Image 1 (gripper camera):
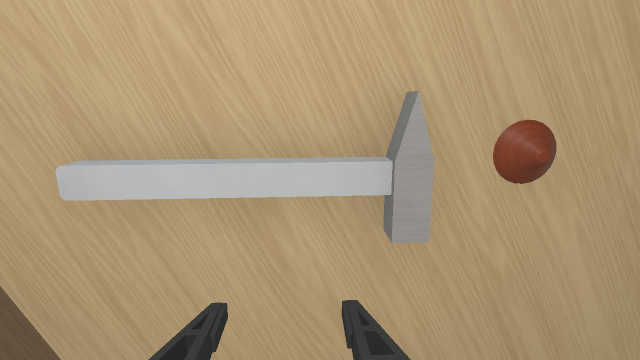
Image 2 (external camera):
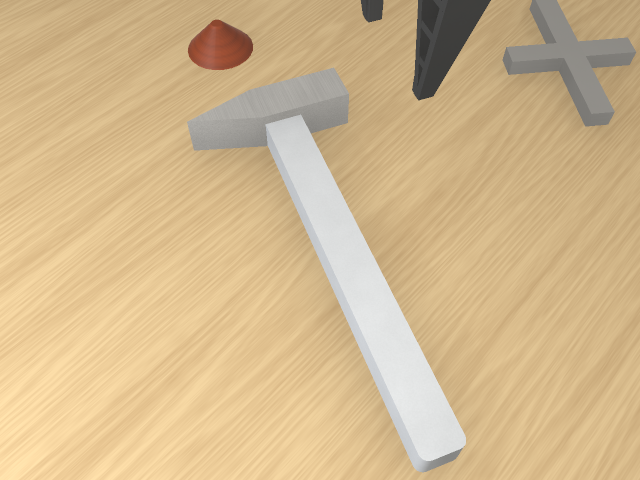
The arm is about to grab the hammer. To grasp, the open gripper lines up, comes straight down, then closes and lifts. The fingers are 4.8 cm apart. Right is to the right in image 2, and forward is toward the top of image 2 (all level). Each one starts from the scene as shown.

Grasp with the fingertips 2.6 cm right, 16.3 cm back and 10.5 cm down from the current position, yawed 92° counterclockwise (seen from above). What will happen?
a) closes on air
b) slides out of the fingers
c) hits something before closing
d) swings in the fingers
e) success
a

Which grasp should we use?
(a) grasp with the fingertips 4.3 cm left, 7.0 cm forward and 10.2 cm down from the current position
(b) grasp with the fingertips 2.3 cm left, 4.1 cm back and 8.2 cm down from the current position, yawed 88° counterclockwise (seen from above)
(a)

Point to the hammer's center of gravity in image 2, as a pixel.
(289, 128)
